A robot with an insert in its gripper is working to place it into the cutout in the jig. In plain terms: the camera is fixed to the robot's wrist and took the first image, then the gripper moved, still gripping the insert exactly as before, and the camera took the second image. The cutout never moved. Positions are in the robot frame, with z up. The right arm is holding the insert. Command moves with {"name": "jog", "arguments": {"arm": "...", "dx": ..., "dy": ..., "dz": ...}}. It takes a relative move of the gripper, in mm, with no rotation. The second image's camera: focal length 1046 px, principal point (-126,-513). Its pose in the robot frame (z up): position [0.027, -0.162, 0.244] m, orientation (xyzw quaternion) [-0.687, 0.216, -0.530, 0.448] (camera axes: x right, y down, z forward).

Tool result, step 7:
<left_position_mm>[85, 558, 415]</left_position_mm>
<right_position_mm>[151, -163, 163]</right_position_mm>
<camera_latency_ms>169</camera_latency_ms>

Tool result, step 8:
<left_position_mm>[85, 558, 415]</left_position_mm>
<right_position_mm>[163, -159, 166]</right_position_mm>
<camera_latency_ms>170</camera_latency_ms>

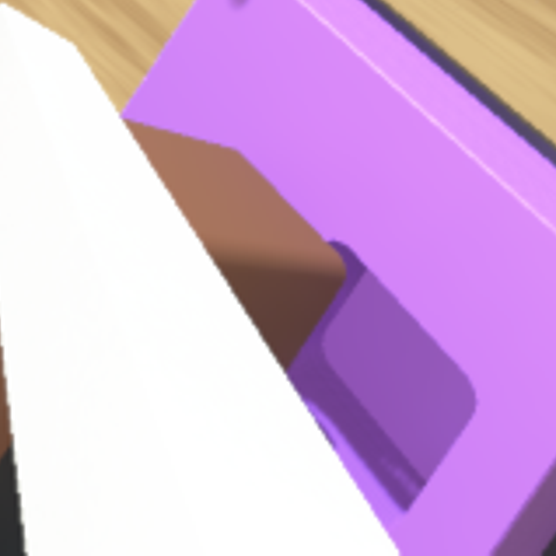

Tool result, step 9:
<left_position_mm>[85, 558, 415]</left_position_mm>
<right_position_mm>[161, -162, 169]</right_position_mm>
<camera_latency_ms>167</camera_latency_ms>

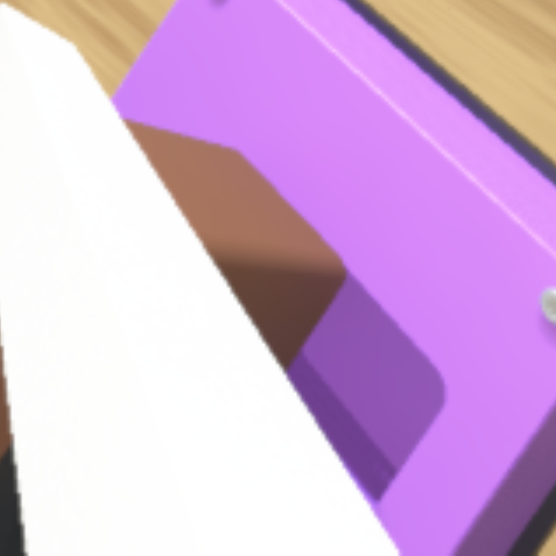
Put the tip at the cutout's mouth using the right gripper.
{"name": "jog", "arguments": {"arm": "right", "dx": -6, "dy": -16, "dz": -2}}

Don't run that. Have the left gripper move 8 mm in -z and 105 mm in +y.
{"name": "jog", "arguments": {"arm": "left", "dx": 0, "dy": 105, "dz": -8}}
